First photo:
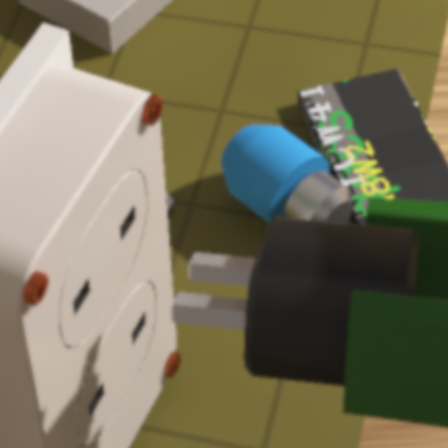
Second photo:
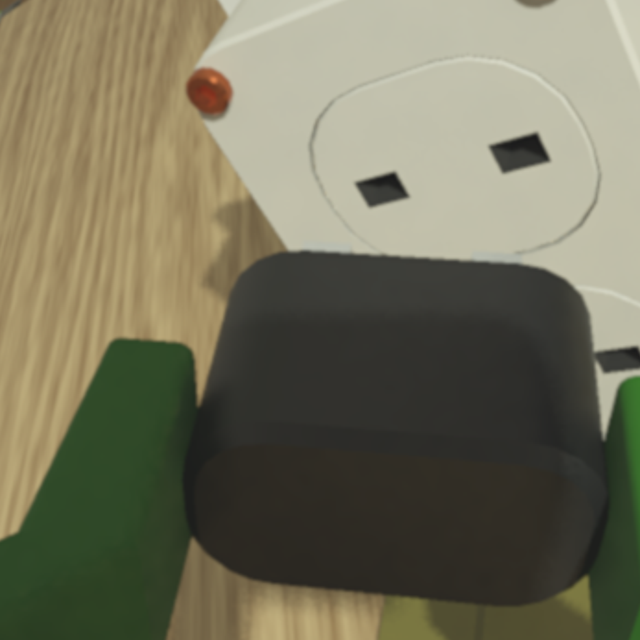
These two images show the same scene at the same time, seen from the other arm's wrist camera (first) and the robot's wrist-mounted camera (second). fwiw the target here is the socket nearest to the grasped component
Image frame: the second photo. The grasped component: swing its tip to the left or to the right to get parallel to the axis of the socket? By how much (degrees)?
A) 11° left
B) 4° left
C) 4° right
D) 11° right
D
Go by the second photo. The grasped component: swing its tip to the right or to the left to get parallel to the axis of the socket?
Right
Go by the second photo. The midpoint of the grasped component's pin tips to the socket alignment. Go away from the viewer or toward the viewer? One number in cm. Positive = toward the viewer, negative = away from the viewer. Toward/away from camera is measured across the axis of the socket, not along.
0.0
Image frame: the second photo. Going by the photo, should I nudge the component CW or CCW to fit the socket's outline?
Nudge it 30° CCW.
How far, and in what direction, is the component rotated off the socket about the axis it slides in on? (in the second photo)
30 degrees clockwise
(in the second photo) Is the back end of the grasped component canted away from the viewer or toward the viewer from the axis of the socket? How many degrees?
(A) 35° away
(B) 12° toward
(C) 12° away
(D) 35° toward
B
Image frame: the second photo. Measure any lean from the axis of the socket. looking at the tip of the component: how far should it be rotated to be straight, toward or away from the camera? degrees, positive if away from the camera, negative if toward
-12°
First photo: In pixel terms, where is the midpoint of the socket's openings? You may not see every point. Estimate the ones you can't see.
(105, 259)
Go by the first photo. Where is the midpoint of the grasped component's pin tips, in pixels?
(182, 285)
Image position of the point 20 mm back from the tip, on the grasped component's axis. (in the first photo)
(276, 295)
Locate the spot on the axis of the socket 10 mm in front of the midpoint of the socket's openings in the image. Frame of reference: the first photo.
(146, 274)
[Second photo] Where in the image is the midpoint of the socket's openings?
(447, 172)
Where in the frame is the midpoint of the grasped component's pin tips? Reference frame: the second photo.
(410, 257)
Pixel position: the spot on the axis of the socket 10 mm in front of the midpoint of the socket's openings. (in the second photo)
(427, 218)
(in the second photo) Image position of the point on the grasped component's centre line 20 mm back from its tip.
(402, 353)
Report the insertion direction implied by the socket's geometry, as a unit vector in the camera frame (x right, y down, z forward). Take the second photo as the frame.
[0.37, -0.75, 0.55]
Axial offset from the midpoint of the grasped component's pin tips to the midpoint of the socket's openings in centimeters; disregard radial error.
1.8 cm
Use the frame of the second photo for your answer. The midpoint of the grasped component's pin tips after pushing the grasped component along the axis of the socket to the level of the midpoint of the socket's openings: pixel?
(448, 171)
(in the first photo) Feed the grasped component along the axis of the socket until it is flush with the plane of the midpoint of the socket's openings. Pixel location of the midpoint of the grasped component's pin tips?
(105, 258)
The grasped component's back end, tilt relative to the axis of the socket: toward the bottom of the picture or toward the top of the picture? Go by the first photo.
Up
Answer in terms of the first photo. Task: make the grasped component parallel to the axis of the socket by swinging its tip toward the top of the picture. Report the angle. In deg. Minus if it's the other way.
14
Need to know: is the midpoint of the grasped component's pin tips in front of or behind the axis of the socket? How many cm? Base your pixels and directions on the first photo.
0.0 cm
